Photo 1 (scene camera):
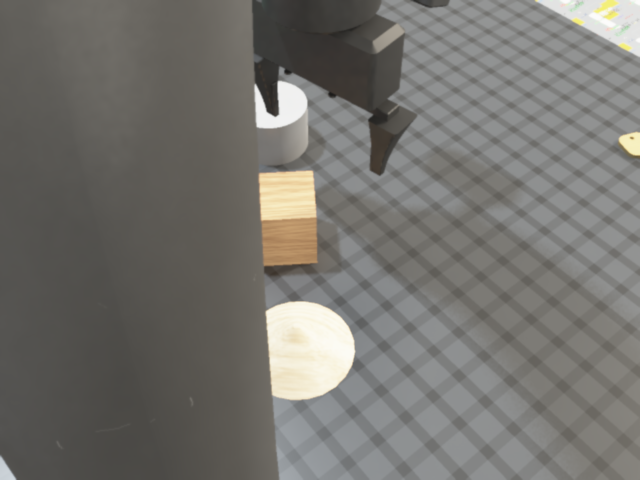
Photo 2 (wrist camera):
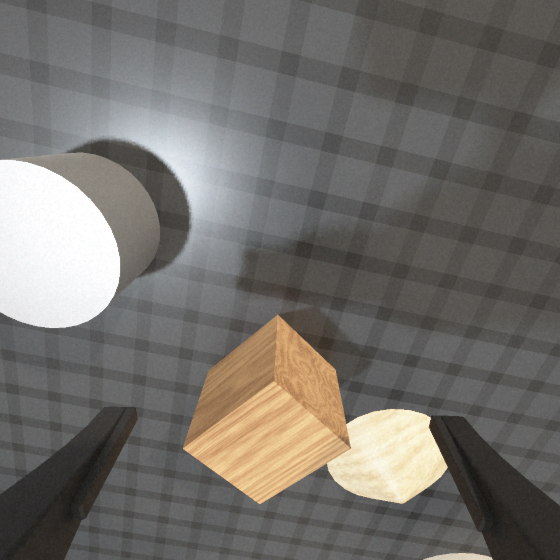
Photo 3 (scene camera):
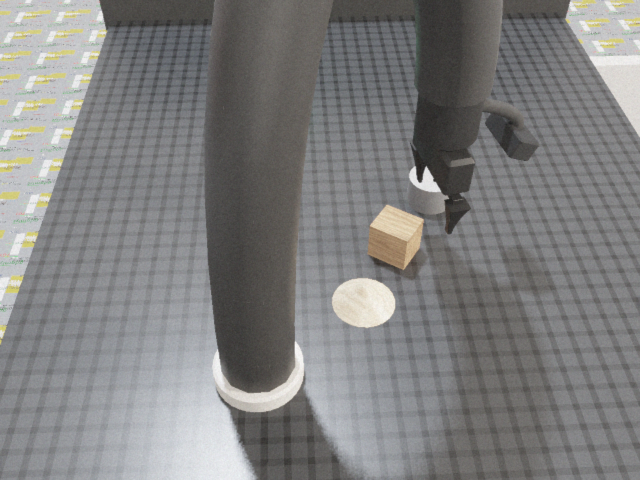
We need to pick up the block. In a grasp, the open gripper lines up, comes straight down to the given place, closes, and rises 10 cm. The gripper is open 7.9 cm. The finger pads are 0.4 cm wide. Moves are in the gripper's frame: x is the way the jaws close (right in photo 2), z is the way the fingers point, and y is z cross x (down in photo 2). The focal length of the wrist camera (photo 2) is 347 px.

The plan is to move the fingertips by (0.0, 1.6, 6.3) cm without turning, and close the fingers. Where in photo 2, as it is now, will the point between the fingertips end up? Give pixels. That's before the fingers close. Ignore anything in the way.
(284, 338)

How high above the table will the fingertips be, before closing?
0.7 cm

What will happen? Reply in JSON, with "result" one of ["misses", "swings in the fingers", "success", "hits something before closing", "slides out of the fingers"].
{"result": "slides out of the fingers"}

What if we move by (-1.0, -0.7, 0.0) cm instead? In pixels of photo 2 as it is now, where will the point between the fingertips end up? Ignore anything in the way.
(243, 393)

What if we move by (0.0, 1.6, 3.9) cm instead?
(283, 372)

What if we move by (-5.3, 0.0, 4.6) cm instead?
(149, 324)
